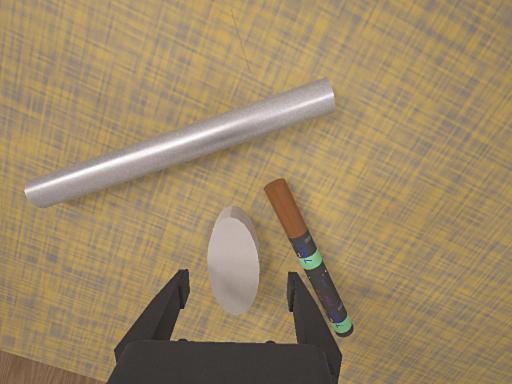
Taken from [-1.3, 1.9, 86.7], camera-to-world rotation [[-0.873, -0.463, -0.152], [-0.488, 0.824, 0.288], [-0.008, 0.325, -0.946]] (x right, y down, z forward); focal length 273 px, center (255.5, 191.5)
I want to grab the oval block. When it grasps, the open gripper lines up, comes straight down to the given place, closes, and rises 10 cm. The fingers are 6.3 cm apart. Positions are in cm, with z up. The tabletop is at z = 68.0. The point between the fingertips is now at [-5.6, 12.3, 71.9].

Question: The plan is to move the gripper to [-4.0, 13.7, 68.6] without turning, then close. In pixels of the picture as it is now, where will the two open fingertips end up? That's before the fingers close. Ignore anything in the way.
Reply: [172, 256] and [254, 258]

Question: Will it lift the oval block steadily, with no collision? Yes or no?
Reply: No

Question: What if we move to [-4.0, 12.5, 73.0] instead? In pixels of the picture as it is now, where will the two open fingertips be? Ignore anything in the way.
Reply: [158, 282] and [263, 285]

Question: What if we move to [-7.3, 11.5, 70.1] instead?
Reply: [221, 266] and [310, 268]

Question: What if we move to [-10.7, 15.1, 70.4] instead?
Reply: [239, 322] and [322, 324]

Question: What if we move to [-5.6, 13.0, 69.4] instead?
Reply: [193, 266] and [278, 268]
